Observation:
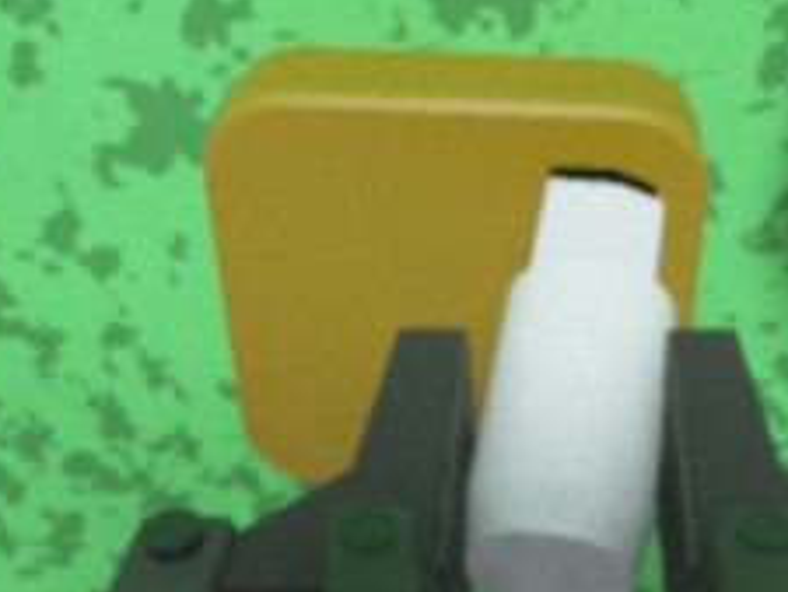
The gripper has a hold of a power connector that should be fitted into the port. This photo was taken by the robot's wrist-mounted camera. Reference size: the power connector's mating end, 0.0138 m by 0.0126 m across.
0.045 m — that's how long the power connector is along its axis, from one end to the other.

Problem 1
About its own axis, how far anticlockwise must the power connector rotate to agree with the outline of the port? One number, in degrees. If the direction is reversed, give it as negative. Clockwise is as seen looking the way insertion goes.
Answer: -2.4
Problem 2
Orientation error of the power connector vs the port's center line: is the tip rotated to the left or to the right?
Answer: right
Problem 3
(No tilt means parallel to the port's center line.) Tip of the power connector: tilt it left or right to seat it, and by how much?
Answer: Left by 8.8°
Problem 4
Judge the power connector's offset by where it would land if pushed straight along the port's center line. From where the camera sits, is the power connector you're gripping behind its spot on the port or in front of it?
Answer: In front
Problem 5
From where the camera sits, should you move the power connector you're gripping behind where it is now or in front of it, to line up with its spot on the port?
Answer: Behind
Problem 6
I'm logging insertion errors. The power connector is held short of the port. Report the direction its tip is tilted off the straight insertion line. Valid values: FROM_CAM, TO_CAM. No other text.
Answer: TO_CAM
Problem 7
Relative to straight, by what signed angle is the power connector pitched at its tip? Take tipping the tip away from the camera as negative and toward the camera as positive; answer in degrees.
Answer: +15.8°
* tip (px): (606,227)
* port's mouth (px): (600,220)
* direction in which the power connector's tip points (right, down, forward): [0.14, -0.82, 0.56]
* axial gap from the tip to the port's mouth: 10.8 mm
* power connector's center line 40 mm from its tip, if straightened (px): (617,452)
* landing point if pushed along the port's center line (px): (604,182)
